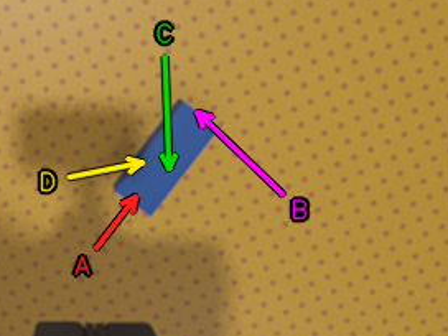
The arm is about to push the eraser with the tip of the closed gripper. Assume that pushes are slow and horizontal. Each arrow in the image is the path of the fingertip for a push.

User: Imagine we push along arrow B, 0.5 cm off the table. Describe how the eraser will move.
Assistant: It slides, and turns counterclockwise by about 35° (seen from above).
